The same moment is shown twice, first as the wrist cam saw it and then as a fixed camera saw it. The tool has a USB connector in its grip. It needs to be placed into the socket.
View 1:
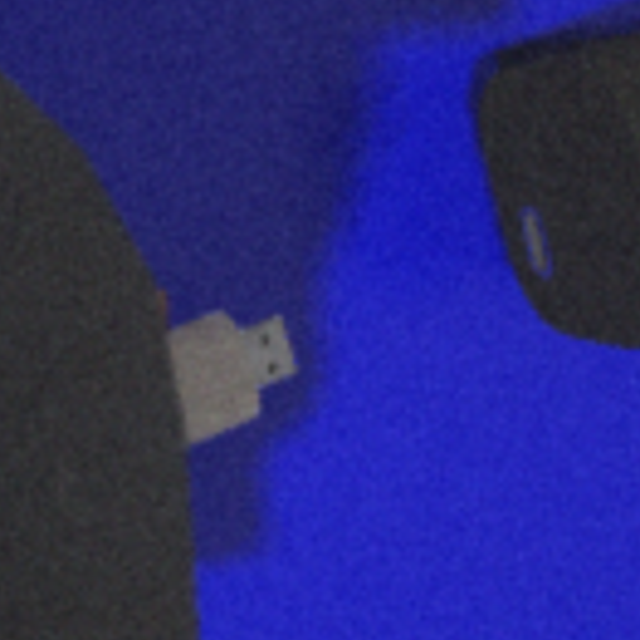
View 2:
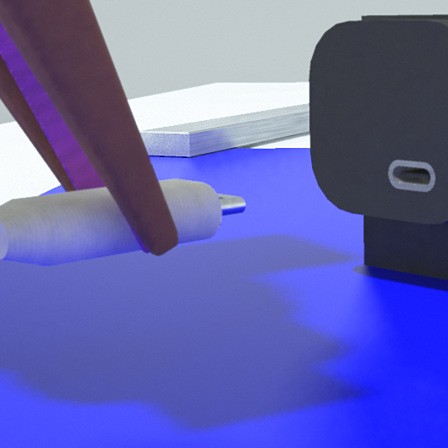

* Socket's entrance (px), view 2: (411,175)
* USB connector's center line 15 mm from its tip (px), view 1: (183,385)
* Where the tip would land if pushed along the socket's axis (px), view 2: (411,175)
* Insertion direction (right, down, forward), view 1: [0.85, -0.34, 0.39]
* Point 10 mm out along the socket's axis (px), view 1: (482,264)

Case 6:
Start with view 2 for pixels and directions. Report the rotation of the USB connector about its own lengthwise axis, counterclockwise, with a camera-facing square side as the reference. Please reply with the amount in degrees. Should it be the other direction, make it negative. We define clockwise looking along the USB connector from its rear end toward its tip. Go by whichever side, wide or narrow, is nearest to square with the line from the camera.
-11

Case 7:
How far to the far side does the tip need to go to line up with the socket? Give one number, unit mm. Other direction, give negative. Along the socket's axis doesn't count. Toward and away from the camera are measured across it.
0
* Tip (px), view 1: (286,344)
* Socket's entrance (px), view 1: (536,242)
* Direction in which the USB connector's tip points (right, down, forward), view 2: [0.70, -0.12, 0.70]
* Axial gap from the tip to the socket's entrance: 42 mm
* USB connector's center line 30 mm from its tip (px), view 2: (59,227)
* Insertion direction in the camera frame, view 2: [0.70, -0.12, 0.70]
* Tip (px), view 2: (229,202)
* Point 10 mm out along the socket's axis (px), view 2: (372,181)
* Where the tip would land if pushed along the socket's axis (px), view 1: (536,242)
